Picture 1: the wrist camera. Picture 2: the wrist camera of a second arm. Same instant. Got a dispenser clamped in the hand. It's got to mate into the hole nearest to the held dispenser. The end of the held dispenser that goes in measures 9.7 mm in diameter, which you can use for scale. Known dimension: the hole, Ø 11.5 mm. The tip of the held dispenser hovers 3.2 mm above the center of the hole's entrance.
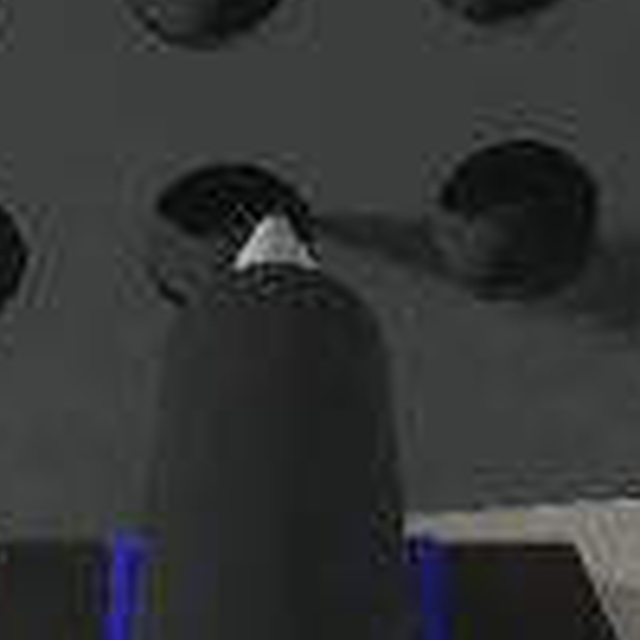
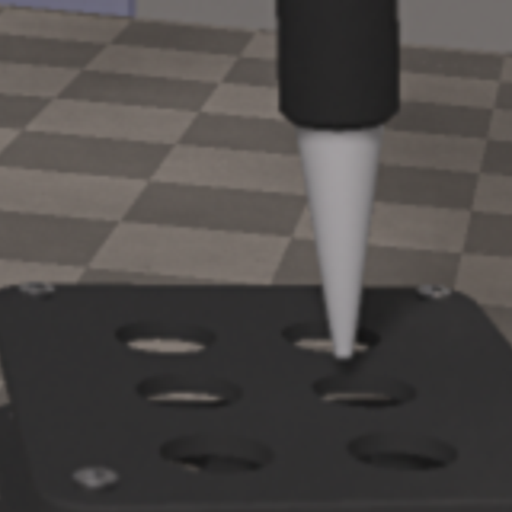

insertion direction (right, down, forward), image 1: [-0.05, -0.36, 0.93]
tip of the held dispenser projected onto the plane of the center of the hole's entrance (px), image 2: (341, 381)
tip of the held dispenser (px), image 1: (274, 230)
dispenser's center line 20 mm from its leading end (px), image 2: (340, 180)
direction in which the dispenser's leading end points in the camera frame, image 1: [0.00, -0.27, 0.96]
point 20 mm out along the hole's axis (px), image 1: (241, 367)
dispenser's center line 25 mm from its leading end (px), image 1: (274, 353)
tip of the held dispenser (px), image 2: (343, 354)
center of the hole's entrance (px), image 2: (364, 390)
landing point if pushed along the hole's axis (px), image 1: (271, 212)

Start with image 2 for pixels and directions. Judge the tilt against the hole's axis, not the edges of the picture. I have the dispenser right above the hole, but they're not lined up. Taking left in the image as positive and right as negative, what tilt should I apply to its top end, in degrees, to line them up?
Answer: -4.7°

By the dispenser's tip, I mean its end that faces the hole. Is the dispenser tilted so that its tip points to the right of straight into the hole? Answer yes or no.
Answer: yes

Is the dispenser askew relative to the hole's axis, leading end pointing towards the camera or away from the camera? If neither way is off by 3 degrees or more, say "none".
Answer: away

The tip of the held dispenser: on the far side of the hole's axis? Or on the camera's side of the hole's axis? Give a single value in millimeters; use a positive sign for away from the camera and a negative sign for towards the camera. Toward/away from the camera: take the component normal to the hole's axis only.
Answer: 2

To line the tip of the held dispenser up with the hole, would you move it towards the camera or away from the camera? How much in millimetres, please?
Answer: 2 mm towards
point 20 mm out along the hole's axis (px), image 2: (377, 213)

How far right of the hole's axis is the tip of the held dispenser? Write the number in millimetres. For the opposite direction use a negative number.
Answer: -3

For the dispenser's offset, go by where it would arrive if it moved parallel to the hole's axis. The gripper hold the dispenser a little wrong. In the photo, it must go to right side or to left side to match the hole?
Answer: Right side
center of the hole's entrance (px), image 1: (229, 243)
